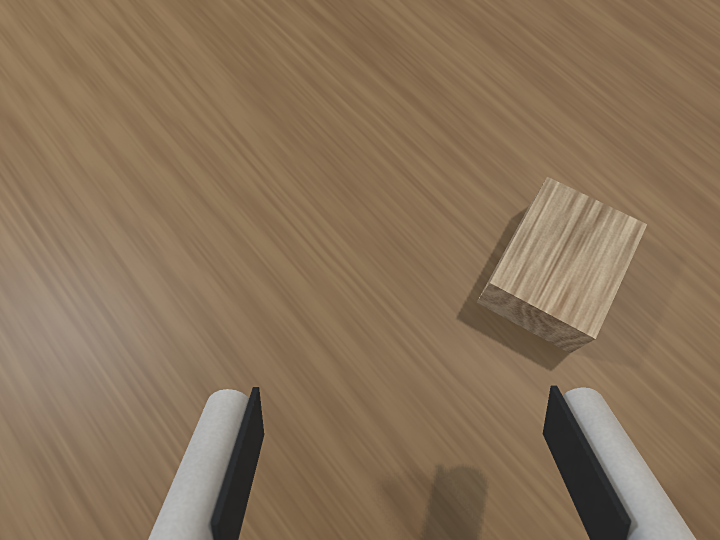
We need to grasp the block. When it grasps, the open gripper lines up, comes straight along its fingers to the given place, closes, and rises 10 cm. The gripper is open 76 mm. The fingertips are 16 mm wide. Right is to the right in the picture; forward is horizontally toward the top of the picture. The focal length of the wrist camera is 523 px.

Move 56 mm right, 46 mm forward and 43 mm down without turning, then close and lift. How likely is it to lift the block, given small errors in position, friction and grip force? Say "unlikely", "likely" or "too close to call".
likely

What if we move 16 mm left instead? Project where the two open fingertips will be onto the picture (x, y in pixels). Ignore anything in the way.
(202, 410) and (485, 409)

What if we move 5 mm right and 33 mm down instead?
(295, 420) and (528, 420)
